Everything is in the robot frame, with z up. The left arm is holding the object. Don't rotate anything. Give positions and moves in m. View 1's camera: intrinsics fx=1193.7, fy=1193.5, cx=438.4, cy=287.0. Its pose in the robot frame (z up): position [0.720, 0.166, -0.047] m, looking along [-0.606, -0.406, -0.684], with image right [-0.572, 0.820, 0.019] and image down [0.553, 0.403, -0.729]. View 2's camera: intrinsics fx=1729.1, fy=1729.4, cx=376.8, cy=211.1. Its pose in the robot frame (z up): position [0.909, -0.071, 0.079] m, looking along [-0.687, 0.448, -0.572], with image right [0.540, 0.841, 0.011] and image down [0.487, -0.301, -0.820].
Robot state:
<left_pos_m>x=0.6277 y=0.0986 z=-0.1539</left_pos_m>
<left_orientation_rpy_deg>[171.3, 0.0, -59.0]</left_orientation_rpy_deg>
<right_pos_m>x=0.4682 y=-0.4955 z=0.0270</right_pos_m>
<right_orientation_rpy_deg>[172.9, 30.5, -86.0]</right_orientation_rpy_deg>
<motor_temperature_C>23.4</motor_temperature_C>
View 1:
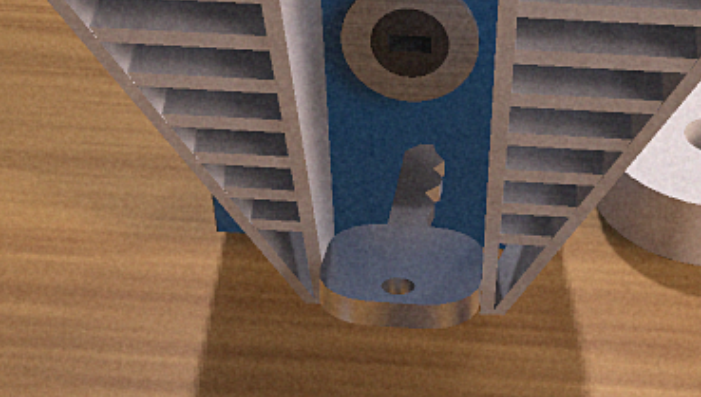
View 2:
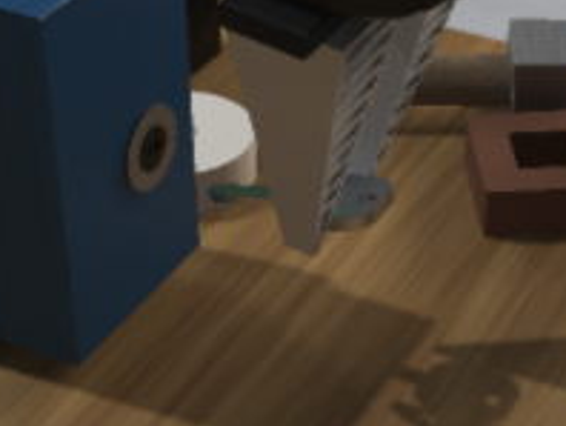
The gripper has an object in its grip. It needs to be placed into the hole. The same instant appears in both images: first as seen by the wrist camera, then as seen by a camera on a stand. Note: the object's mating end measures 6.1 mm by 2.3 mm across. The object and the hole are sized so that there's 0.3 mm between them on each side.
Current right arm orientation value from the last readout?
[172.9, 30.5, -86.0]

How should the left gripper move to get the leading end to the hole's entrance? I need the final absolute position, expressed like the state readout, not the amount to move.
x=0.6184 y=0.0886 z=-0.1435

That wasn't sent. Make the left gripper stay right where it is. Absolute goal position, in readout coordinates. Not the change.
x=0.6277 y=0.0986 z=-0.1539
